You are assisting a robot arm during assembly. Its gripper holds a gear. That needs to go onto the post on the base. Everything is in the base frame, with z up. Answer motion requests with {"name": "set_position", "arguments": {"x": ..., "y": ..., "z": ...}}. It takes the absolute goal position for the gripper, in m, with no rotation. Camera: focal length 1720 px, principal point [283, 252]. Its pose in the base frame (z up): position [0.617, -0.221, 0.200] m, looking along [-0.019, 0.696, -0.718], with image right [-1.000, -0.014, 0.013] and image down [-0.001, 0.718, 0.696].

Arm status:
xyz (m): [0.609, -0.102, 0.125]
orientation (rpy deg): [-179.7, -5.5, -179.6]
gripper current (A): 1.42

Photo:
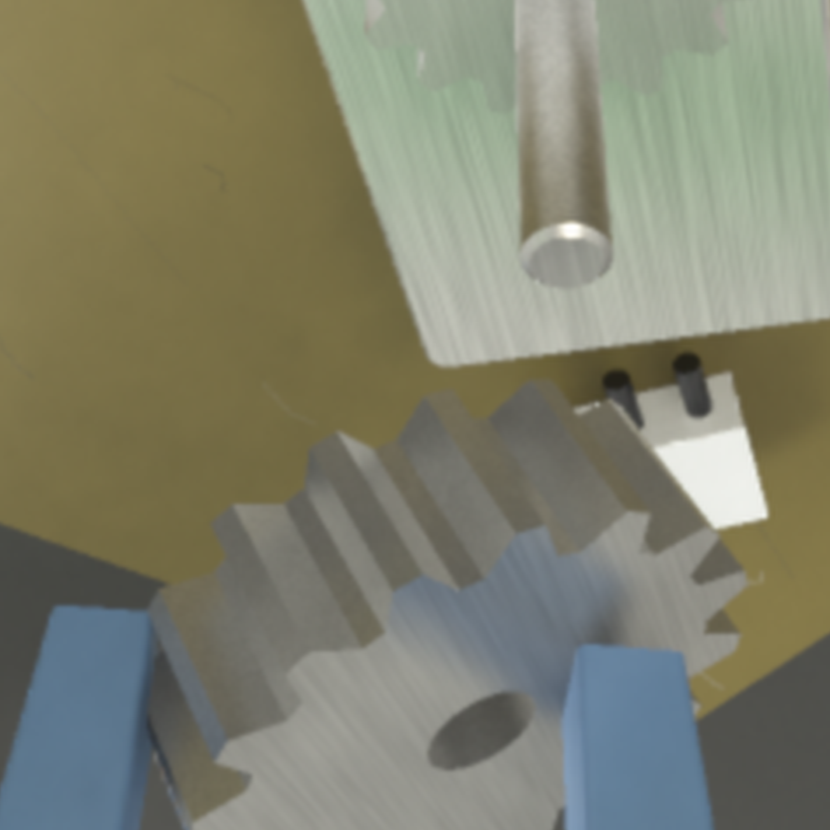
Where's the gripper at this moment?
[0.609, -0.102, 0.125]

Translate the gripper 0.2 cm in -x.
{"name": "set_position", "arguments": {"x": 0.607, "y": -0.102, "z": 0.125}}

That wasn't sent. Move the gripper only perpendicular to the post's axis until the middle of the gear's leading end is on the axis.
{"name": "set_position", "arguments": {"x": 0.596, "y": -0.114, "z": 0.127}}
